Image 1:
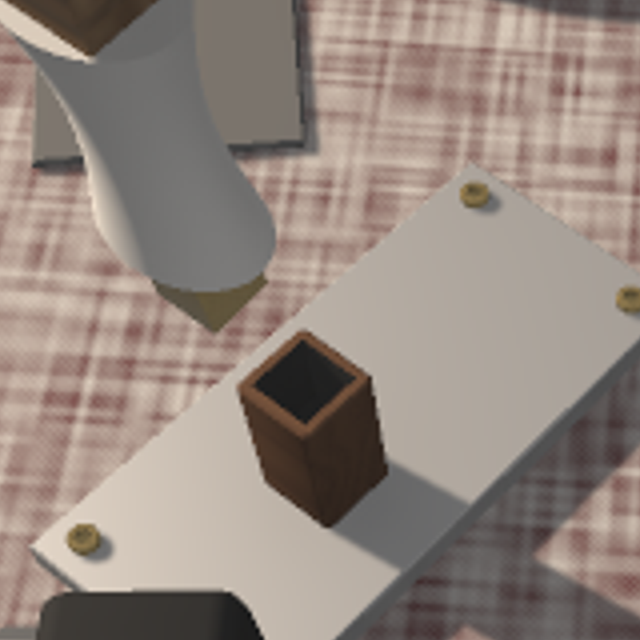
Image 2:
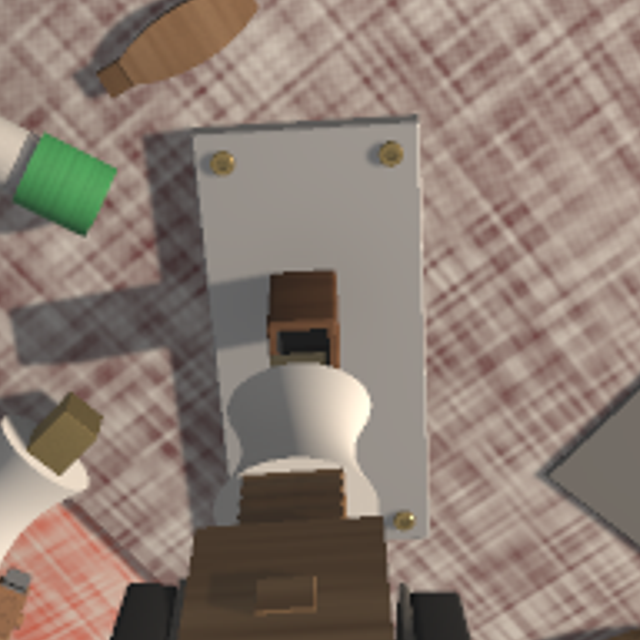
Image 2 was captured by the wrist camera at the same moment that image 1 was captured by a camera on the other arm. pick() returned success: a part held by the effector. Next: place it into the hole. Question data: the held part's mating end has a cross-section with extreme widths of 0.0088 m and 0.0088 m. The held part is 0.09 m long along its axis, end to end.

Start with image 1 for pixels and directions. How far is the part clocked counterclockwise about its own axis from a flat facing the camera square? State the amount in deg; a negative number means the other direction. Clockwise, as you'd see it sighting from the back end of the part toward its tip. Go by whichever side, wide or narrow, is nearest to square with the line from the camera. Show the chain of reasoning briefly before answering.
Across its tip, its midline runs from (188, 315) to (239, 266)
Square to the camera, that would run from (179, 304) to (249, 278)
So it's rolled about 28° counterclockwise
Answer: +28
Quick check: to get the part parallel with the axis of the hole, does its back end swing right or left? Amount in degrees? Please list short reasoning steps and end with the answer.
Tip at (214, 291)
30 mm back along its center line: (134, 103)
If it were straight, that would be at (154, 90)
The difference has a component of 22.5 px left
At about 10.57 px/mm, that's 22.5 / 10.57 = 2.1 mm
Its back end leans asin(2.1 / 30) = 4° that way, so its tip points right
Answer: right, 4 deg
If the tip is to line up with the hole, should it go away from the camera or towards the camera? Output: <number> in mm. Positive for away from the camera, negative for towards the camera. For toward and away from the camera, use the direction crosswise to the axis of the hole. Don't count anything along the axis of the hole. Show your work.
Image 1: tip at (214, 291), hole at (303, 381)
Image 2: tip at (299, 377), hole at (303, 353)
Let g be the gap along the axis, d the offset away from image 1's camera, and s the offset to the right in image 1
s ≈ -7.5 mm
In image 1 it looks 11.8 mm out along the axis: 0.6 g + 0.8 d + 0.02 s = 11.8
In image 2 it looks -0.6 mm across the axis (right is positive): 0.88 d - 0.48 s = -0.6
Solving: g = 26.3 mm, d = -4.8 mm
Answer: +4.8
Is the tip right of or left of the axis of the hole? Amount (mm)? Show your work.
Tip at (214, 291), hole at (303, 381)
Gap along the axis ≈ 26.2 mm
Pushed straight in, it lands at (254, 423)
Its miss has a component of 59.0 px left
Scale that way ≈ 7.86 px/mm
Offset = 59.0 / 7.86 = 7.5 mm
Answer: left, 7.5 mm
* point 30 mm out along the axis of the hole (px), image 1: (265, 223)
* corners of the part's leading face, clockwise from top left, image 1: (162, 296), (213, 248), (266, 285), (215, 334)
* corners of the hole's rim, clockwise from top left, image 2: (275, 331), (328, 328), (331, 375), (279, 377)
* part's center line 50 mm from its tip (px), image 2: (295, 526)
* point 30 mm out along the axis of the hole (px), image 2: (301, 435)
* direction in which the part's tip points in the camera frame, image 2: [-0.01, -0.43, 0.90]
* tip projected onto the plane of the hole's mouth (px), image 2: (301, 309)
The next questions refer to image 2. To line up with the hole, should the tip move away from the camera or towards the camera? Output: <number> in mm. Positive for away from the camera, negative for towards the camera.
+8.9
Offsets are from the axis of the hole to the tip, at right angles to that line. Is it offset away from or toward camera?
Toward
